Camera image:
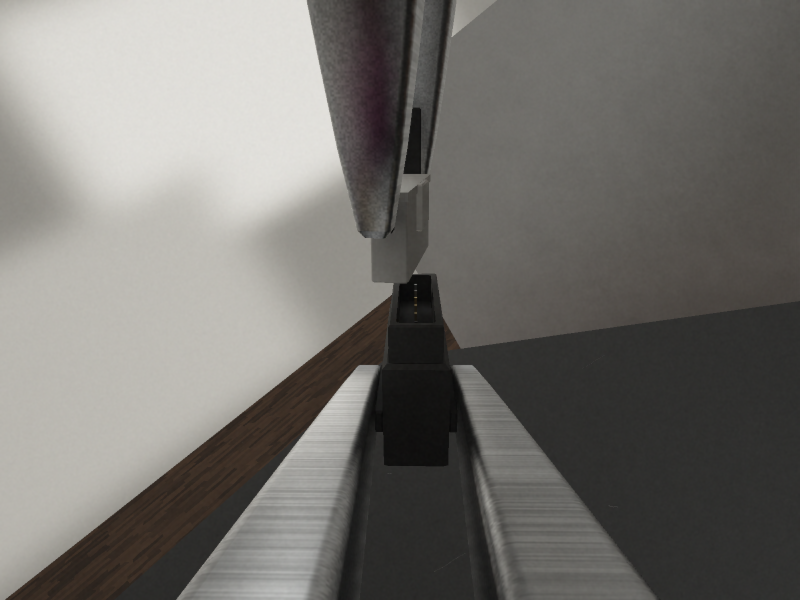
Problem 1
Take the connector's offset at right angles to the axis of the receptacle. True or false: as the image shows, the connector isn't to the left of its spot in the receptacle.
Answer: False
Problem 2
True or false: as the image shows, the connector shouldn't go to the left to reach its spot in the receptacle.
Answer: True
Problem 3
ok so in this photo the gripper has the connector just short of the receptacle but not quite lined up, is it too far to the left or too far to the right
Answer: too far to the left
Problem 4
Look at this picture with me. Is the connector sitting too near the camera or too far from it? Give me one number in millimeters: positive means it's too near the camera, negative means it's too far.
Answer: -1.9 mm
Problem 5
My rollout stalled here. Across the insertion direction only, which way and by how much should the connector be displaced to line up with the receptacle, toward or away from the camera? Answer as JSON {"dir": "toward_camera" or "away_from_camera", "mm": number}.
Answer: {"dir": "toward_camera", "mm": 1.9}
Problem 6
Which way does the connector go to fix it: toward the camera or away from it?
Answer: Toward the camera, 1.9 mm.
